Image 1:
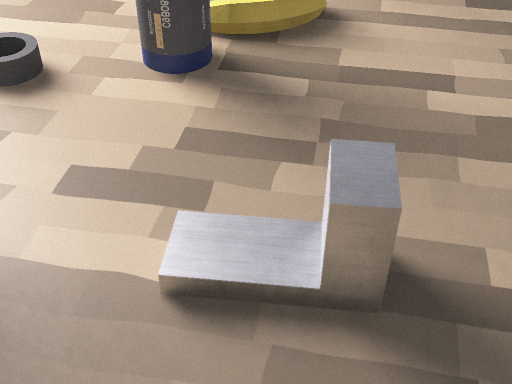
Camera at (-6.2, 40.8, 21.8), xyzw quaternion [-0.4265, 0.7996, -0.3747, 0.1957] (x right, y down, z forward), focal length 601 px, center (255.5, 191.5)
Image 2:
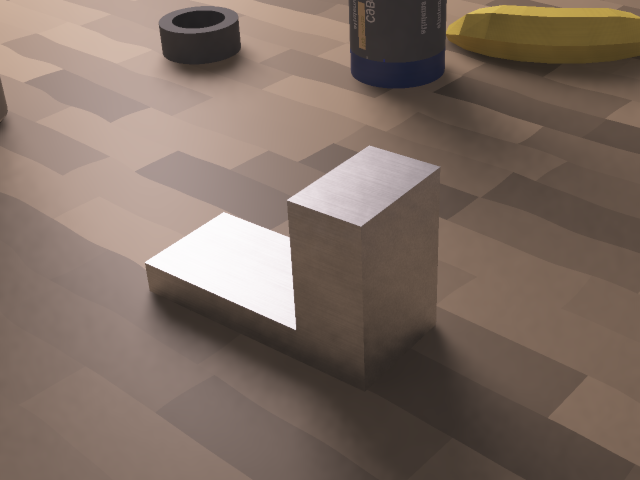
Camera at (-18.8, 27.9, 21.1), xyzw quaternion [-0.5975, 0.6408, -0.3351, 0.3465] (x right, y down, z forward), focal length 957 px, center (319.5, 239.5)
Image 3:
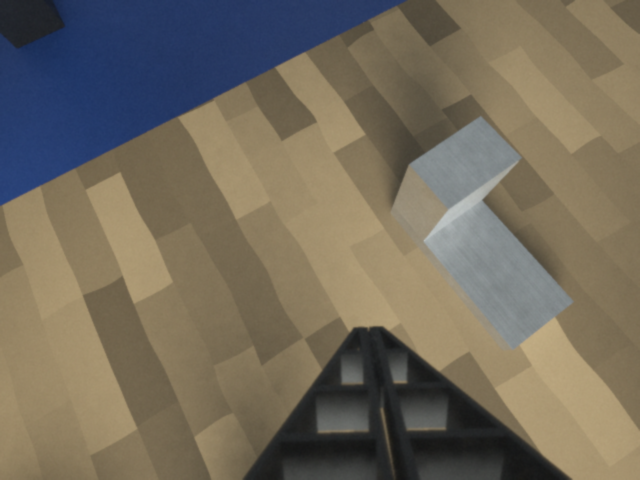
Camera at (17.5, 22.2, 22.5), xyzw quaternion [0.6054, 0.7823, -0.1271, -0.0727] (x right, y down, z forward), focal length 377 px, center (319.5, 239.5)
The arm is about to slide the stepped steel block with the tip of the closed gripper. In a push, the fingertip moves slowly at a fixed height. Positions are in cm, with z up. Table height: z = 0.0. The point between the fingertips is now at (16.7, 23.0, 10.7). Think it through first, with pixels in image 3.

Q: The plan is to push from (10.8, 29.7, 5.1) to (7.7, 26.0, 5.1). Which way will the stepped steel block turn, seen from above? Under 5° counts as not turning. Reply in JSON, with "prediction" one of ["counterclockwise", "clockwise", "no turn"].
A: Center of mass: (462, 219)
Path: (528, 252) to (458, 175)
The line of the push goes through the center of mass.
That leaves almost no lever to turn it.
Answer: {"prediction": "no turn"}
